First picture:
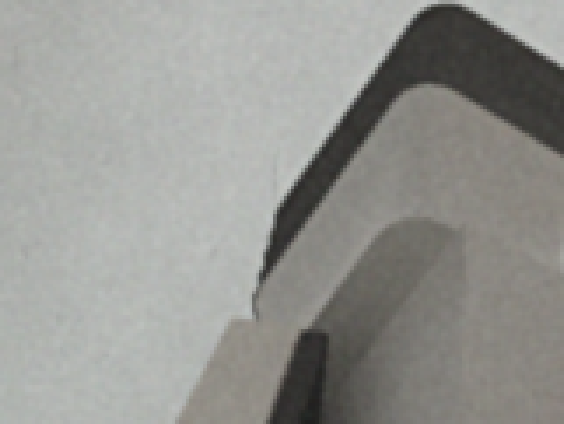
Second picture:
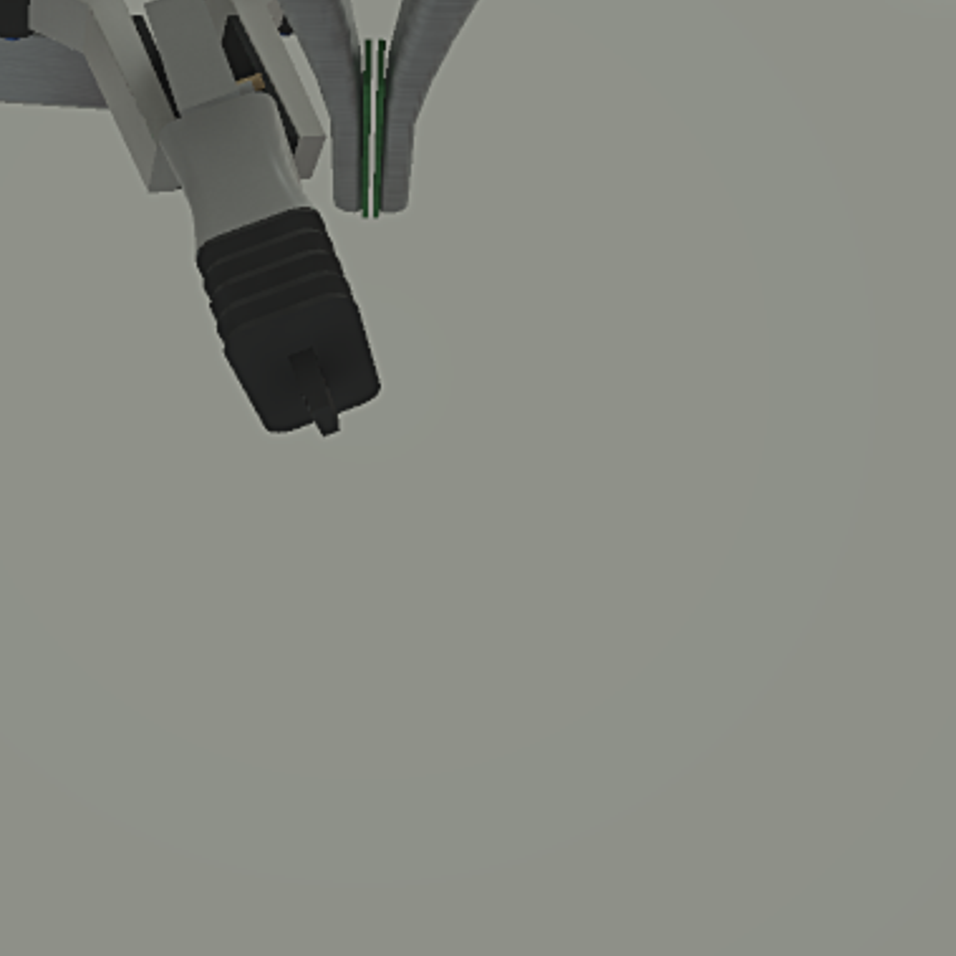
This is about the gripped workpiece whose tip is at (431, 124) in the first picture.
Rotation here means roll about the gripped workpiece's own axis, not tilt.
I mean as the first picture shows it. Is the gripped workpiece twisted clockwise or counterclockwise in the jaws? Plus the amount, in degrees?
27° clockwise

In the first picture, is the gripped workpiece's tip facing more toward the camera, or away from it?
away

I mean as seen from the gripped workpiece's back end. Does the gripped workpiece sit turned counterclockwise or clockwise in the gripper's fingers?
clockwise
